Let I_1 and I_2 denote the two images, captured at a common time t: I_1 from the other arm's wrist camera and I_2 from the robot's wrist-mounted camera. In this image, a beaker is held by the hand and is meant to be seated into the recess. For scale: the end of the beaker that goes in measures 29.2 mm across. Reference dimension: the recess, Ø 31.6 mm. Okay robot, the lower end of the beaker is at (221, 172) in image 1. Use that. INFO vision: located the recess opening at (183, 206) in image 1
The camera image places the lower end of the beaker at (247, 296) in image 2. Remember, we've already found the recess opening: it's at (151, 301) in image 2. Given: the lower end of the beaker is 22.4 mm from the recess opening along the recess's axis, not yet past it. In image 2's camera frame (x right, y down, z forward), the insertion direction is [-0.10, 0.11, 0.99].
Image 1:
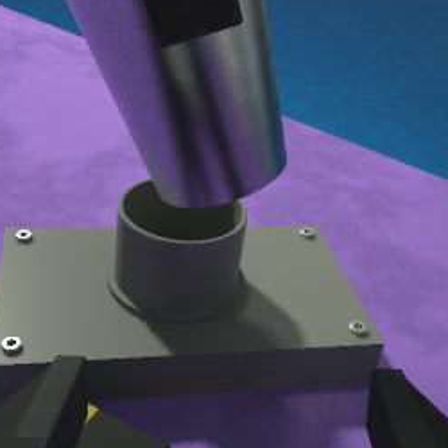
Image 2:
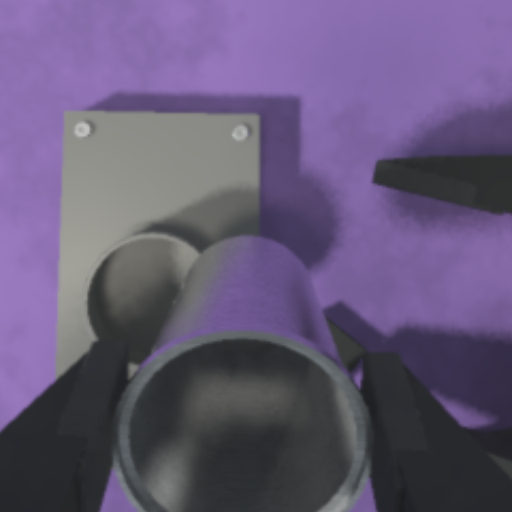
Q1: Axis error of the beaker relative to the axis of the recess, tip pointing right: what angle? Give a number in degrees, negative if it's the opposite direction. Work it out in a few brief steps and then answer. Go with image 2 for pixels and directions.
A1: Tip at (247, 296)
50 mm back along its center line: (242, 441)
If it were straight, that would be at (279, 329)
The difference has a component of 34.7 px left
At about 6.25 px/mm, that's 34.7 / 6.25 = 5.6 mm
Its rear end leans asin(5.6 / 50) = 6° that way, so its tip points right
Final answer: 6

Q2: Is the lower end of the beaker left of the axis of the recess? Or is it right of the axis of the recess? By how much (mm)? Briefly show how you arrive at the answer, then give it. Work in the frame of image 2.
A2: Tip at (247, 296), recess at (151, 301)
Gap along the axis ≈ 22.4 mm
Pushed straight in, it lands at (239, 287)
Its miss has a component of 87.8 px right
Scale that way ≈ 4.0 px/mm
Offset = 87.8 / 4.0 = 22.0 mm
Final answer: 22.0 mm right

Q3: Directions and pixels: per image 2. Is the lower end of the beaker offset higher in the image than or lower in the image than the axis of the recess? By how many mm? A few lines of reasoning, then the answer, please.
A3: Tip at (247, 296), recess at (151, 301)
Gap along the axis ≈ 22.4 mm
Pushed straight in, it lands at (239, 287)
Its miss has a component of 12.9 px up in the image
Scale that way ≈ 4.05 px/mm
Offset = 12.9 / 4.05 = 3.2 mm
Final answer: 3.2 mm higher

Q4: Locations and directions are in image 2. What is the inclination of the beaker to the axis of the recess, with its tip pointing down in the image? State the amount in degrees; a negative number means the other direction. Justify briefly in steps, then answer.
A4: Tip at (247, 296)
50 mm back along its center line: (242, 441)
If it were straight, that would be at (279, 329)
The difference has a component of 116.3 px down in the image
At about 6.48 px/mm, that's 116.3 / 6.48 = 17.9 mm
Its rear end leans asin(17.9 / 50) = 21° that way, so its tip points up in the image
Final answer: -21
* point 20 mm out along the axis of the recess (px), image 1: (190, 137)
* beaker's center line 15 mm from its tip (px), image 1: (203, 109)
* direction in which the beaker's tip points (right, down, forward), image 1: [0.25, 0.86, 0.44]
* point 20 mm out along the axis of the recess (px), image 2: (148, 311)
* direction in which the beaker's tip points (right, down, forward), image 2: [0.01, -0.26, 0.97]
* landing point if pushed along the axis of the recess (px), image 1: (210, 255)
